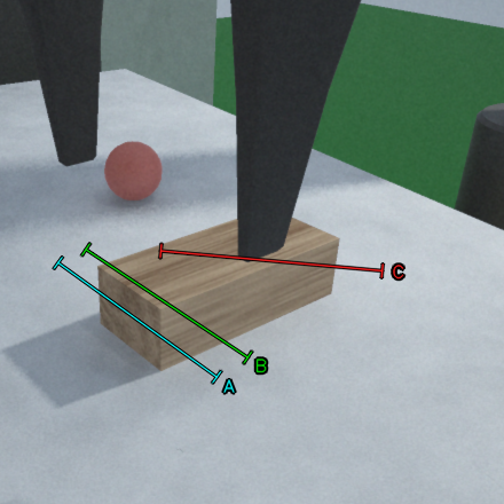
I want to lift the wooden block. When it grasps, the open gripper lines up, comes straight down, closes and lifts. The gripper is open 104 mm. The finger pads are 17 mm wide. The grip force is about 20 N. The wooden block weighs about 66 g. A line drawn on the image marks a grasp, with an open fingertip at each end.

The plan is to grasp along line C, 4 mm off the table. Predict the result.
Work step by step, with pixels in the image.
Open fingertips: (160, 250) and (382, 270)
Way in: clear.
The fingers overlap it by 23 mm from their tips.
They meet a corner or a slope.
That's too steep for friction to hold.
Answer: It slips out as the fingers close.
